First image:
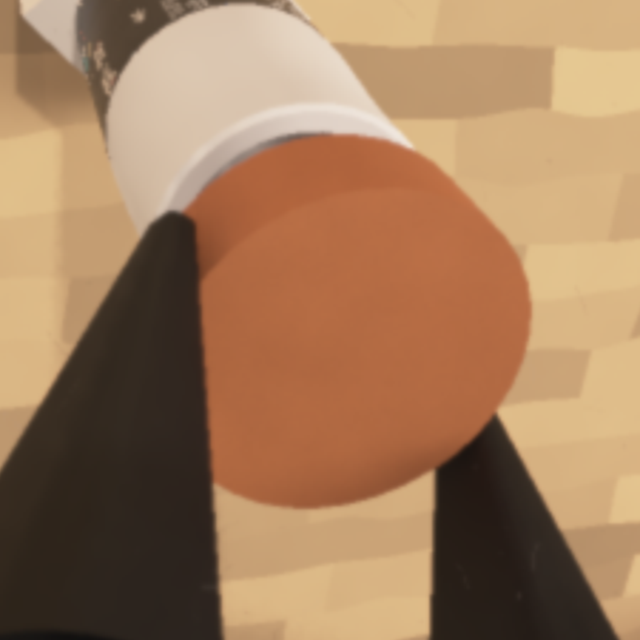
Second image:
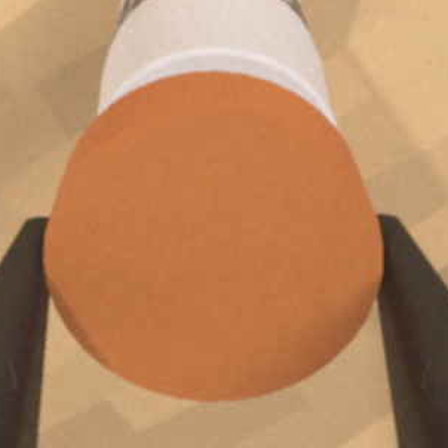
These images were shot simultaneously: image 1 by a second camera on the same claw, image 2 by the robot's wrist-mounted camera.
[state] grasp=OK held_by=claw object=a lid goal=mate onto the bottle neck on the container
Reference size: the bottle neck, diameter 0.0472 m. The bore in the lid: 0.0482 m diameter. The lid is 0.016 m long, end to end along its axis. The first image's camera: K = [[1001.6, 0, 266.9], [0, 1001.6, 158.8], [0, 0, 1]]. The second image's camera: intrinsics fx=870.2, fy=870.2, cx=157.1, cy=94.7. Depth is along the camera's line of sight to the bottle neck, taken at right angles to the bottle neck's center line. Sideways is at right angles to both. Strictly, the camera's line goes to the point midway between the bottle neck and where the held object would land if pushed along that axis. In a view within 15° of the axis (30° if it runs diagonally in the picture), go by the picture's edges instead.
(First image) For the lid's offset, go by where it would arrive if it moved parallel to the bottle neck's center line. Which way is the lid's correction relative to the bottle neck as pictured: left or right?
Right
